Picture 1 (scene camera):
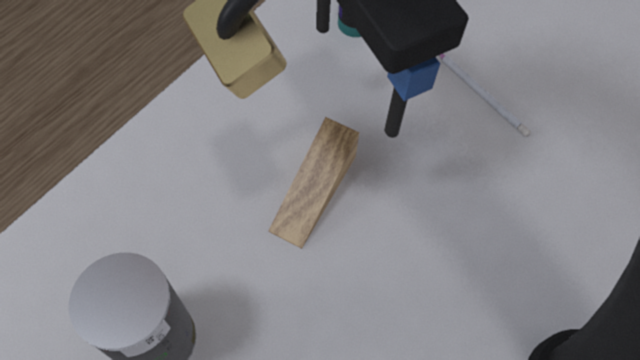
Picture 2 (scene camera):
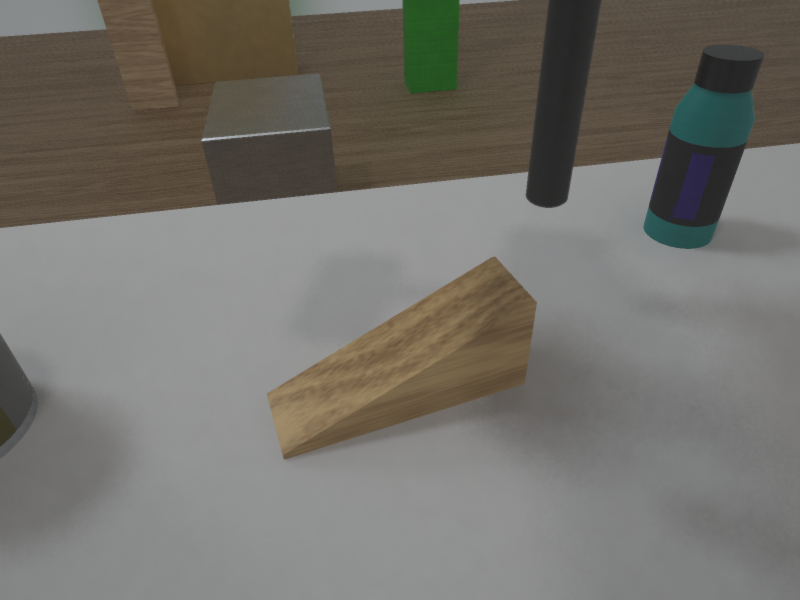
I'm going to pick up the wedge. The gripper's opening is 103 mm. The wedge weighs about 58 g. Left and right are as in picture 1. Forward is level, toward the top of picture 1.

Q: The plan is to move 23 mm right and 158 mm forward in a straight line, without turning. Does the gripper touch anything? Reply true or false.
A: false
